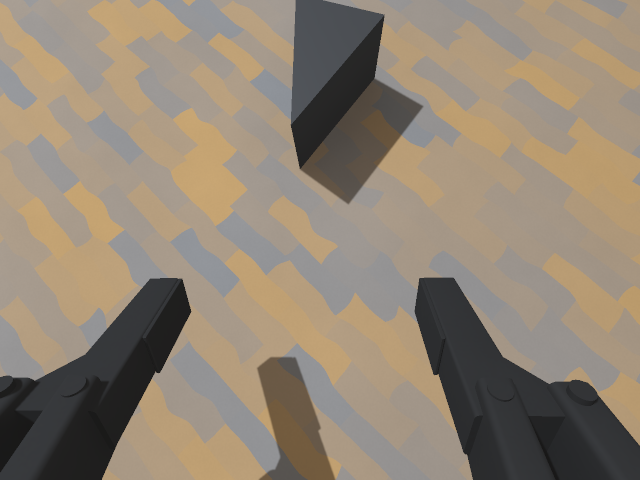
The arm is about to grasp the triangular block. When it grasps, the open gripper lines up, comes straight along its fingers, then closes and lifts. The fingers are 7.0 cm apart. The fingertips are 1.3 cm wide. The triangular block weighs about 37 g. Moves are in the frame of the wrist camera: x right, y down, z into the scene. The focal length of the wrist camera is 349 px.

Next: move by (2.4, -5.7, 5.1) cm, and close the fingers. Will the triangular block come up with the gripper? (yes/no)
yes

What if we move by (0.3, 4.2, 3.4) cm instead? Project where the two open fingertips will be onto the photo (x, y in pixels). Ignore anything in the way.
(225, 386) and (399, 387)

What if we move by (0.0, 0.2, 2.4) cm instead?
(211, 290) and (398, 290)

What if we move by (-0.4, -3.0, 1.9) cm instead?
(197, 204) and (391, 202)

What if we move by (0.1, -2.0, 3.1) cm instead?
(220, 231) and (397, 230)

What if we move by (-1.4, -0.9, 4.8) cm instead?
(196, 257) and (354, 256)

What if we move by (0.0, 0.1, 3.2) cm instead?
(217, 285) and (393, 285)
